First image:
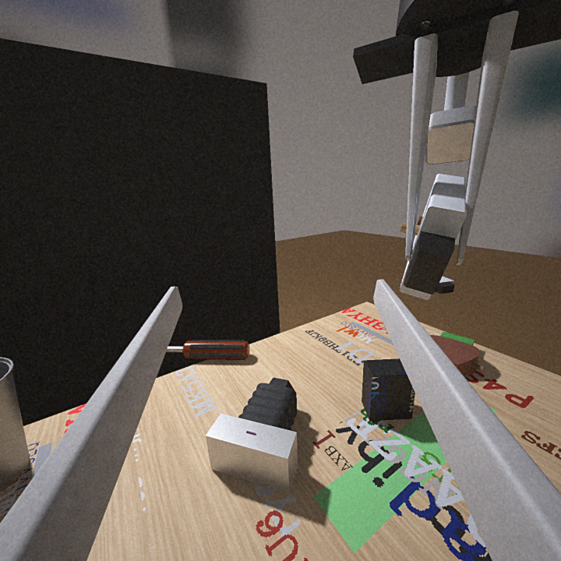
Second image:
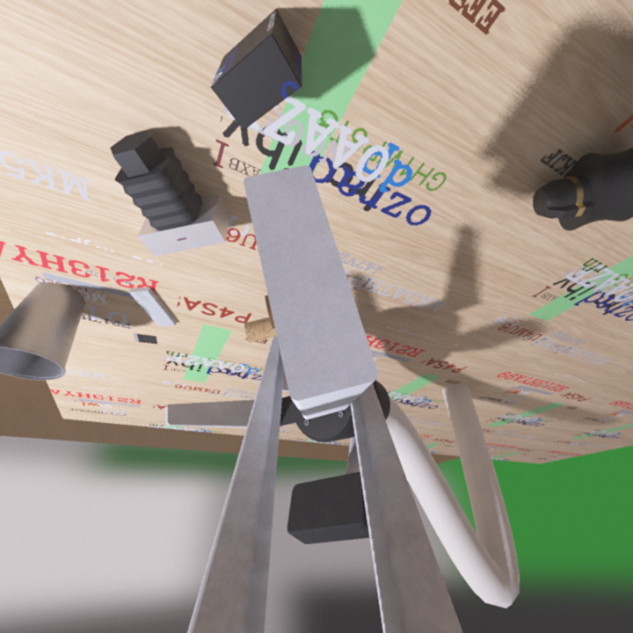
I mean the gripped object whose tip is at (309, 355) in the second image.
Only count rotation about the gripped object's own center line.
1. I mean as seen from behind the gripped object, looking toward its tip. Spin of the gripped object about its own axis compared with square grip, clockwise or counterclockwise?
counterclockwise
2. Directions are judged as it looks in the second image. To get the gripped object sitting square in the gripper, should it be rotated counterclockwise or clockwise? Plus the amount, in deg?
12° clockwise
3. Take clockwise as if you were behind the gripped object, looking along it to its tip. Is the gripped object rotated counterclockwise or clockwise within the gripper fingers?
counterclockwise
